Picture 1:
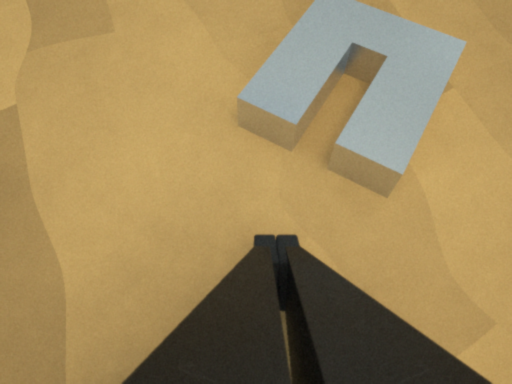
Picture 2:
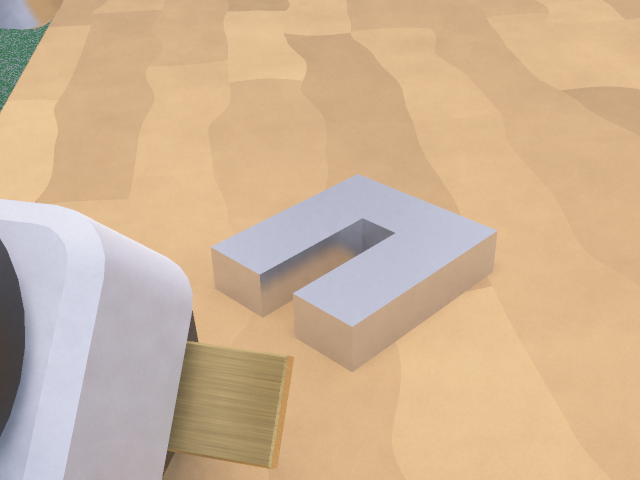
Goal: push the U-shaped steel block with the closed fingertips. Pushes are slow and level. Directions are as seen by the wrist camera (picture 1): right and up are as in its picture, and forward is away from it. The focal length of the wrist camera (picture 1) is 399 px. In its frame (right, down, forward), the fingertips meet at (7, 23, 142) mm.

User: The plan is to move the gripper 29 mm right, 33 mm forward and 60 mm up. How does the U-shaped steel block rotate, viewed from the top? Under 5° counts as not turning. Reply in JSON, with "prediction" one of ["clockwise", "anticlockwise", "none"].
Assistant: {"prediction": "none"}

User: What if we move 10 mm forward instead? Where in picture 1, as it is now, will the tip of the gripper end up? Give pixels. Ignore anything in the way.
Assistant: (273, 252)
